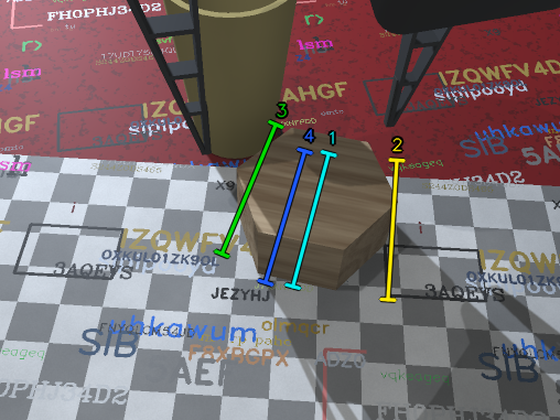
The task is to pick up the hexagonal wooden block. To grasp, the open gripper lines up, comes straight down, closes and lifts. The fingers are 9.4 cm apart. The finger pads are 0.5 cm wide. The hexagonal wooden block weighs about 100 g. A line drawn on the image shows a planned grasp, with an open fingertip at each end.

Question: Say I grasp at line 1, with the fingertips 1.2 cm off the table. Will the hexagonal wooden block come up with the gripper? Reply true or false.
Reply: true
